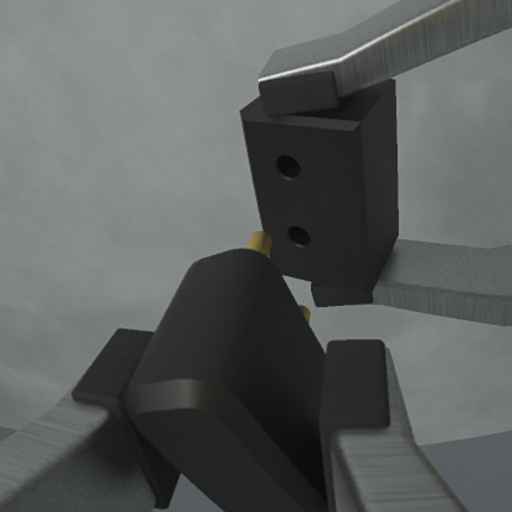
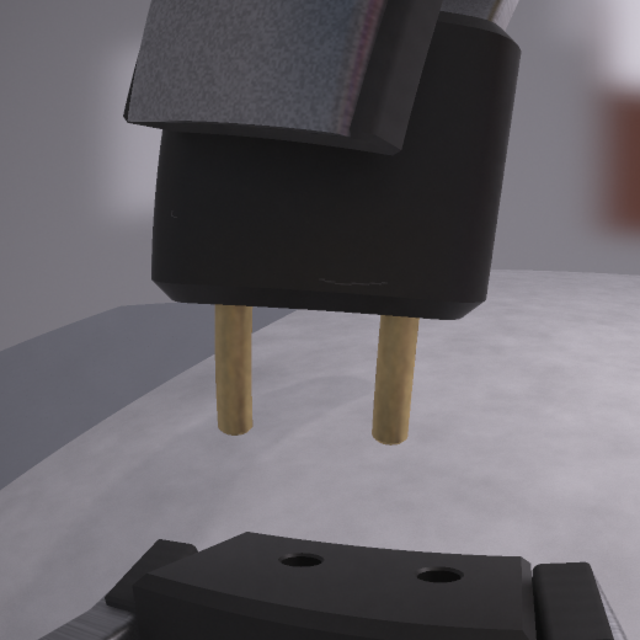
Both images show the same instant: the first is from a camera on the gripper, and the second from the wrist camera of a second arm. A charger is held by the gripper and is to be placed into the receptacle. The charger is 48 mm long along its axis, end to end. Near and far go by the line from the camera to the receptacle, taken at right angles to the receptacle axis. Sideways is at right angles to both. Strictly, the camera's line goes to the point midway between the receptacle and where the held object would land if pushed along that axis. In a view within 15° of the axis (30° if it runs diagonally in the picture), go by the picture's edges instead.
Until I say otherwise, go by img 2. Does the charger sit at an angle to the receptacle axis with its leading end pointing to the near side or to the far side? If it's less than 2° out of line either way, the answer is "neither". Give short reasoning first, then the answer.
If it were straight, the charger would be seen about 86° from end-on
It's seen about 65° from end-on
Its tail end leans 86 - 65 = 21° to the near side, so its leading end points to the far side
=> far side
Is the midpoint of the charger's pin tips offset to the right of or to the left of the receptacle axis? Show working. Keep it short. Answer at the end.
Leading end at [311, 434], receptacle at [367, 567]
Gap along the axis ≈ 17.5 mm
Pushed straight in, it lands at [313, 574]
Its miss has a component of 54.3 px left
Scale that way ≈ 7.78 px/mm
Offset = 54.3 / 7.78 = 7.0 mm
=> left
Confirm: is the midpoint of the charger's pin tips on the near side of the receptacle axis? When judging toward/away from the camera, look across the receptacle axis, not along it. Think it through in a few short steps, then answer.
Img 2: leading end at [311, 434], receptacle at [367, 567]
Img 1: leading end at [281, 277], receptacle at [293, 204]
Let g be the gap along the axis, d the offset away from img 2's camera, and s the offset to the right in img 2
s ≈ -7.0 mm
In img 2 it looks 15.6 mm out along the axis: 0.95 g + 0.32 d + 0.02 s = 15.6
In img 1 it looks 7.4 mm across the axis (right is positive): -0.52 d - 0.85 s = 7.4
Solving: g = 17.5 mm, d = -2.8 mm
=> yes
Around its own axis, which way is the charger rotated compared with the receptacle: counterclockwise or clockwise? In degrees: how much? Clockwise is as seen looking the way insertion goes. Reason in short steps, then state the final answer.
Across its leading end, its midline runs from [219, 428] to [406, 440]
Matched to the receptacle, that would run from [231, 417] to [403, 453]
So it's rolled about 18° counterclockwise
=> 18° counterclockwise
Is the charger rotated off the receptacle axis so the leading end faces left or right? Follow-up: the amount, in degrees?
1° left
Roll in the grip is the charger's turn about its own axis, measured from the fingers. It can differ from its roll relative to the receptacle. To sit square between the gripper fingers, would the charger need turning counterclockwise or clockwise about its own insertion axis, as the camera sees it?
Clockwise
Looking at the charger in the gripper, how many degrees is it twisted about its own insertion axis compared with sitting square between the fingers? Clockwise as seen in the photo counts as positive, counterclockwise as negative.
-19°
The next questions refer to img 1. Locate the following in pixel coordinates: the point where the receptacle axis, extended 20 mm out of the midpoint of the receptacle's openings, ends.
[249, 259]
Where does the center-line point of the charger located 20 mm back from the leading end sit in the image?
[265, 344]
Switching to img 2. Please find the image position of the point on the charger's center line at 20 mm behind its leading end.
[318, 265]
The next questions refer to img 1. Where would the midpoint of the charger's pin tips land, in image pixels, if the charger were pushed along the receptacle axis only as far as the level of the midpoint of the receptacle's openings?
[316, 227]
